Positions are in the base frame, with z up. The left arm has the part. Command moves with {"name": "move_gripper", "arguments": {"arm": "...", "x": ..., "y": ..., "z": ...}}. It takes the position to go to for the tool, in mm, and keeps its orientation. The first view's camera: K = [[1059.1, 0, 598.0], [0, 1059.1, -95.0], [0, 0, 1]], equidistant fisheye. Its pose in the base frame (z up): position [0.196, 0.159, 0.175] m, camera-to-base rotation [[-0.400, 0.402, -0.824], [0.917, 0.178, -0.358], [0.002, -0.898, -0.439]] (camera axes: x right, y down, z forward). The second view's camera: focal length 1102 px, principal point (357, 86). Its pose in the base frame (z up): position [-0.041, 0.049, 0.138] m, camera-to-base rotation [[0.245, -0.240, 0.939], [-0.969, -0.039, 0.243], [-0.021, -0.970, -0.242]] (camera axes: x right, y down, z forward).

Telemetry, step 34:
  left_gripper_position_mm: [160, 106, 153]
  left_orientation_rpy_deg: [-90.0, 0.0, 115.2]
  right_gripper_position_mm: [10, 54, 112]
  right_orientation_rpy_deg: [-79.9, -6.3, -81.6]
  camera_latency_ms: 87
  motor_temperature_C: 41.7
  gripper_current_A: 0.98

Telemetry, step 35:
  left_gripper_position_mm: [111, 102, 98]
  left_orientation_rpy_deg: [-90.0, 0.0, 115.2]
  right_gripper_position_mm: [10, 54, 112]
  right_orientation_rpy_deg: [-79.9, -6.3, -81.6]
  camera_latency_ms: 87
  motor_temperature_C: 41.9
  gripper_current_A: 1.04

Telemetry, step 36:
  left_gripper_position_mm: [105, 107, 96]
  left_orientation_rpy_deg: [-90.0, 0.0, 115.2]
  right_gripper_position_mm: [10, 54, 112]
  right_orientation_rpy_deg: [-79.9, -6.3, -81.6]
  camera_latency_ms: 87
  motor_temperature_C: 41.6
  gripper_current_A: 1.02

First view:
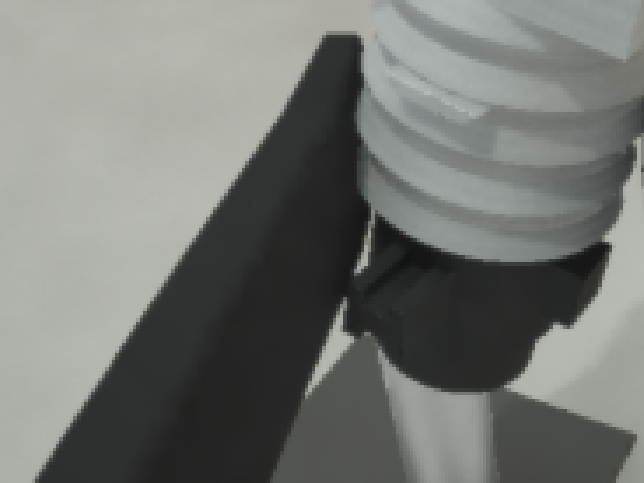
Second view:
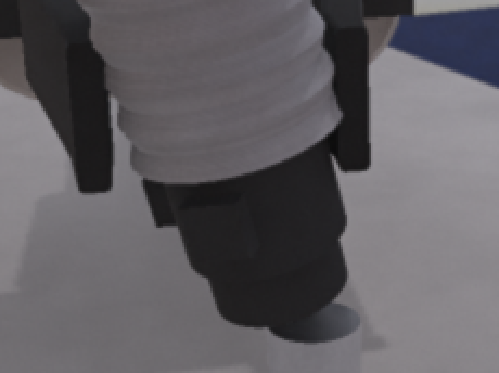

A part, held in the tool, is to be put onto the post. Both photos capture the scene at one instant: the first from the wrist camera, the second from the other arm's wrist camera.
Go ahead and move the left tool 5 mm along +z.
{"name": "move_gripper", "arguments": {"arm": "left", "x": 105, "y": 107, "z": 101}}
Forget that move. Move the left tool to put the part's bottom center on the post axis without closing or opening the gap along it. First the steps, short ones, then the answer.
Now at [105, 107, 96]
Move by [-2, -6, 0]
x: 105 - 2 = 103
y: 107 - 6 = 101
z: 96 + 0 = 96
Answer: {"name": "move_gripper", "arguments": {"arm": "left", "x": 103, "y": 101, "z": 96}}
